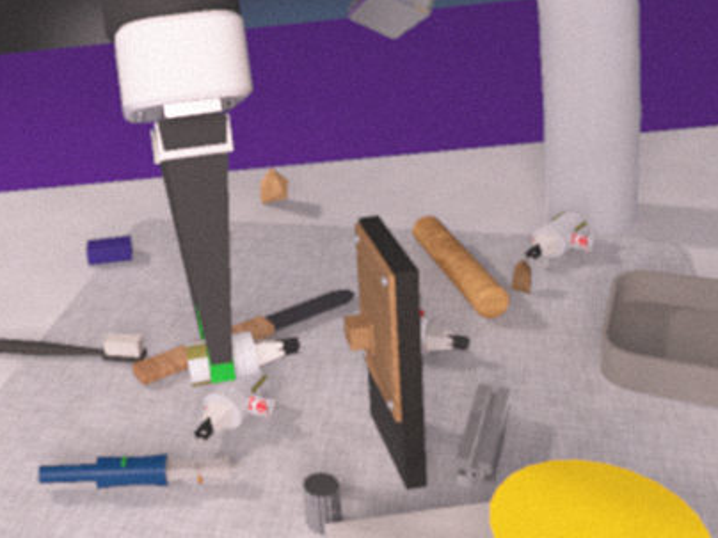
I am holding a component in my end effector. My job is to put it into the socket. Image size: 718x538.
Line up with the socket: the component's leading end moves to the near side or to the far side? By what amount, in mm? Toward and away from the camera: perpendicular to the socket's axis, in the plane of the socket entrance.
Can't tell exactly from this view: somewhere between 3.0 mm to the near side and 15.0 mm to the far side. A closer look or another angle would help.
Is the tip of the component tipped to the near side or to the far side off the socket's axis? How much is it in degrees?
Near side, 2°
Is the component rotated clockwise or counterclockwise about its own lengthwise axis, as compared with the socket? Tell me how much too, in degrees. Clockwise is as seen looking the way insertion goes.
Can't tell exactly from this view: probably between 9° clockwise and 39° counterclockwise. A closer look or another angle would help.
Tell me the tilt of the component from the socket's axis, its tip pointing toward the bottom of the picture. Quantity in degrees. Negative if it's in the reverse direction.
-2
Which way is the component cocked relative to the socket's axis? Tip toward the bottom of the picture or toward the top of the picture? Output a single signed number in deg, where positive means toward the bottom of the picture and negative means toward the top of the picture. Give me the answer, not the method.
-2
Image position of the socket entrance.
(347,333)
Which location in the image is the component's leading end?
(299,344)
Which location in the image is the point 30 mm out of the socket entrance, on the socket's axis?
(285,343)
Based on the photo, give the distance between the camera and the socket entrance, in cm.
46.6 cm
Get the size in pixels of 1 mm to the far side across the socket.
0.4
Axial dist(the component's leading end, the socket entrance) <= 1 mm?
No
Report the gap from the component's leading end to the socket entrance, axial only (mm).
24.9 mm
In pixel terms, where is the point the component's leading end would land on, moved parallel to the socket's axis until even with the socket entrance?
(351,336)
